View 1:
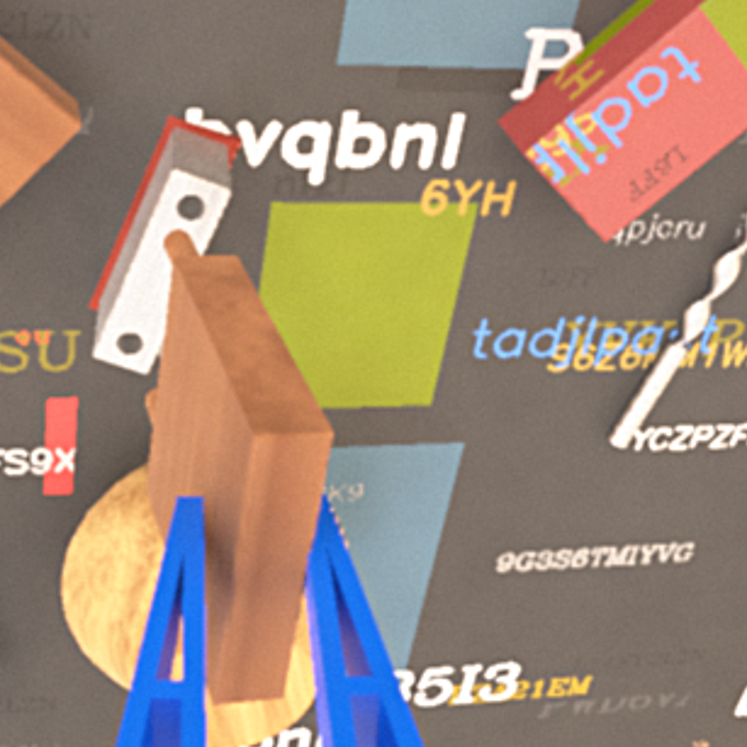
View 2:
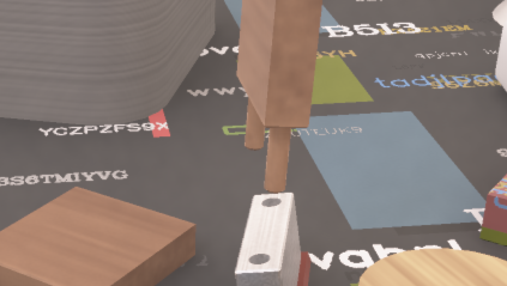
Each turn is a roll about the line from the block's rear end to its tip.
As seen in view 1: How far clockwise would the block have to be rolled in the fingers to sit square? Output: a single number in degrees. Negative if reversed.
-8
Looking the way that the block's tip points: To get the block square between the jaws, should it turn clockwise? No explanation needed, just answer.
no
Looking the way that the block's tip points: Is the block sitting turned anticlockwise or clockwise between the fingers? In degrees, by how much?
clockwise, 8 degrees
